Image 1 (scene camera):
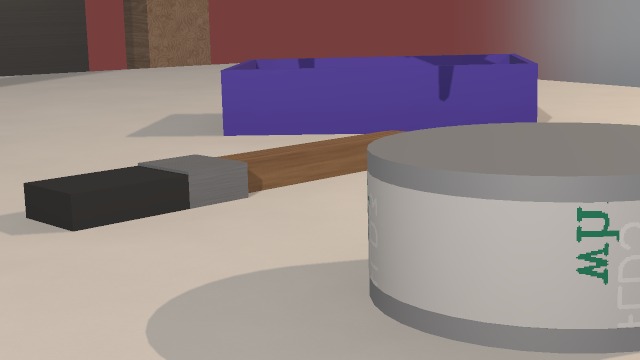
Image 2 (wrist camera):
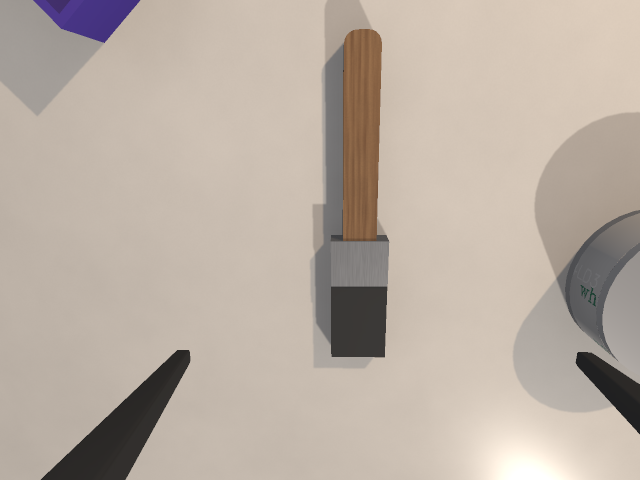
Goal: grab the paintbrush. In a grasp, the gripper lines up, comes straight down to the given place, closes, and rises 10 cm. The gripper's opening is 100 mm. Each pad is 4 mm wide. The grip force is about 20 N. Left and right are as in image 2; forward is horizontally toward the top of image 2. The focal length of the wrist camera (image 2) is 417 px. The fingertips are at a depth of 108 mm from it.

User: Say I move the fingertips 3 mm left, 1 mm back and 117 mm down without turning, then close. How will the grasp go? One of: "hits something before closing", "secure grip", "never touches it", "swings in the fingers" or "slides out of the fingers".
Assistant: never touches it
